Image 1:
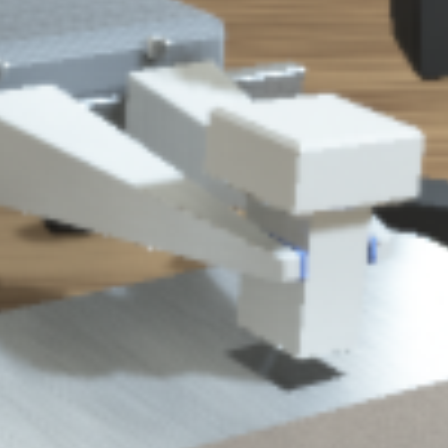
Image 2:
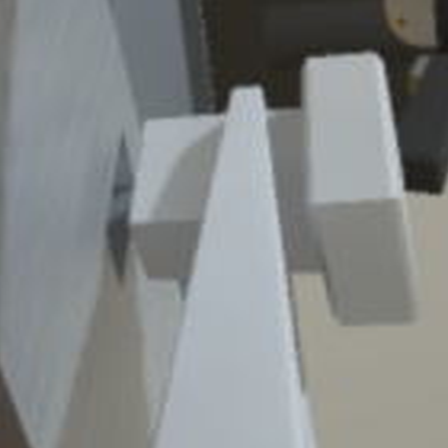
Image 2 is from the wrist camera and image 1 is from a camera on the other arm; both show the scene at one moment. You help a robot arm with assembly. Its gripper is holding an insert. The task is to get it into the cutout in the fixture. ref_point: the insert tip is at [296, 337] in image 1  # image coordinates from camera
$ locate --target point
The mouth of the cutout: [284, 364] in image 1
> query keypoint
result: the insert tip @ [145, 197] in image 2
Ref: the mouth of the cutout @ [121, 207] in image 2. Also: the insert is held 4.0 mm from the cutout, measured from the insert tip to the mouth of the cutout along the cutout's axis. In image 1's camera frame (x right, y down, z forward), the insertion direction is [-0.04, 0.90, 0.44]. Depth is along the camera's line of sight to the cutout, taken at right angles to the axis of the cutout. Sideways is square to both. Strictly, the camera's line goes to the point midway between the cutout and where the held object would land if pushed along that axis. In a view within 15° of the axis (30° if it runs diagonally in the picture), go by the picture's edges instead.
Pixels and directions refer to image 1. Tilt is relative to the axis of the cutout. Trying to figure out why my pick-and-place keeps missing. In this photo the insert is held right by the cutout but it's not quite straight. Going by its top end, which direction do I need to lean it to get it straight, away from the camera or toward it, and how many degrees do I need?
Toward the camera, 3°
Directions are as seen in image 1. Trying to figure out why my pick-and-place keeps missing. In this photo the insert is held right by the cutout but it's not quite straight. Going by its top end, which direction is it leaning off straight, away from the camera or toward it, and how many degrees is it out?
Away from the camera, 3°
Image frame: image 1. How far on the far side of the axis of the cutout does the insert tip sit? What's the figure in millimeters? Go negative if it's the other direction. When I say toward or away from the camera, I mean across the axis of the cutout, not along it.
1.6
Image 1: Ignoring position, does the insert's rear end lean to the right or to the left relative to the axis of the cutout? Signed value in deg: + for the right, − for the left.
2
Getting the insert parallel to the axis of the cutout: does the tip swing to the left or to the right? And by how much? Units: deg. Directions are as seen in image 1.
Right, 2°
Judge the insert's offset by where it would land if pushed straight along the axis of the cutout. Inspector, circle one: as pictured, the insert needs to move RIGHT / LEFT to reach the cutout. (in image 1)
Left
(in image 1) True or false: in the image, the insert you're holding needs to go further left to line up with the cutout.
True
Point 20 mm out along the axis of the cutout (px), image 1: [290, 247]
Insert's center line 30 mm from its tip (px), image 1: [312, 156]
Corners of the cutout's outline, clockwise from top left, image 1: [222, 352], [283, 337], [347, 375], [285, 392]
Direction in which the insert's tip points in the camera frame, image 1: [-0.07, 0.92, 0.40]
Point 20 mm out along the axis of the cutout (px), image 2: [258, 202]
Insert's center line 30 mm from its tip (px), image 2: [354, 184]
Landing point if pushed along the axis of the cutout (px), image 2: [118, 198]
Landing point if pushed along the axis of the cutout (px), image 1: [295, 360]
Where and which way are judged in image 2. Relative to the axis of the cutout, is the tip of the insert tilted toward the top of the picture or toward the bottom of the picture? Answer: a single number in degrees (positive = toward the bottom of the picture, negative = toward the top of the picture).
1
